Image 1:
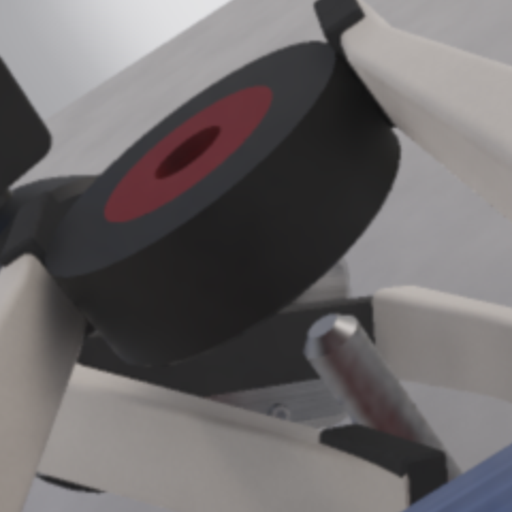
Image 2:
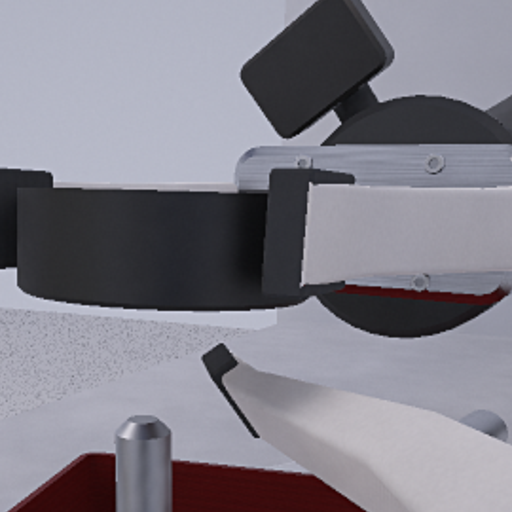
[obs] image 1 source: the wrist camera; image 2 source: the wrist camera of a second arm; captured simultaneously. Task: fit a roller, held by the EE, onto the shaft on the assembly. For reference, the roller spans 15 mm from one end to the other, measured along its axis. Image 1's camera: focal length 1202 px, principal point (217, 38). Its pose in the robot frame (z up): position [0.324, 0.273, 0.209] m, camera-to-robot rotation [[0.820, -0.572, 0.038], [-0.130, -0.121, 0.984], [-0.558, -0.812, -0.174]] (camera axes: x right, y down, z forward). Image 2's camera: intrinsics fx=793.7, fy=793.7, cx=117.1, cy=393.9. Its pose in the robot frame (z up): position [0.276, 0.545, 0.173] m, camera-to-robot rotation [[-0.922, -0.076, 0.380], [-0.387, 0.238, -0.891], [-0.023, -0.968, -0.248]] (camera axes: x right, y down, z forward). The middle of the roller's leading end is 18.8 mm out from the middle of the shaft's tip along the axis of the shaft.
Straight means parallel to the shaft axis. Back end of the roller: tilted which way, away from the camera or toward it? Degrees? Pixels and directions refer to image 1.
Toward the camera, 1.7°

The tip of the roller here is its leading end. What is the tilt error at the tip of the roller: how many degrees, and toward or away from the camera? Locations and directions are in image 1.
1.7° away from the camera

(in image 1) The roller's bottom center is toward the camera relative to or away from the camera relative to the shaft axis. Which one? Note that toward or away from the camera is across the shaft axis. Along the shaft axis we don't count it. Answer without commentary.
toward

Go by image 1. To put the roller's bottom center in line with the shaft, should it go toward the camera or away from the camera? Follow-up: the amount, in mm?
8.6 mm away

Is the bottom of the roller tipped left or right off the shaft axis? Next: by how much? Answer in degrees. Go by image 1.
2.5° right

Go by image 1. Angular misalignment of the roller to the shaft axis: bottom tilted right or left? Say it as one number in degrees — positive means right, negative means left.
2.5
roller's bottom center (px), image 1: (257, 241)
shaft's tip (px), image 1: (322, 326)
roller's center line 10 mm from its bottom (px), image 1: (212, 183)
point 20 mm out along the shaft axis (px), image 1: (244, 214)
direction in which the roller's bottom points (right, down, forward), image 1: [0.59, 0.78, 0.21]
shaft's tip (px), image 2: (142, 419)
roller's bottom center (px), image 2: (162, 292)
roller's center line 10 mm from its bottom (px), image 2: (165, 228)
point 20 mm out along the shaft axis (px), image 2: (140, 290)
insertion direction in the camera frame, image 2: [0.02, 0.97, 0.25]
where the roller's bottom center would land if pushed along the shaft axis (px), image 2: (163, 405)
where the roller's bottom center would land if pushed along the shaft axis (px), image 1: (334, 350)

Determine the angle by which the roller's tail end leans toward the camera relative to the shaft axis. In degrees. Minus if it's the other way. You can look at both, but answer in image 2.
-0.8
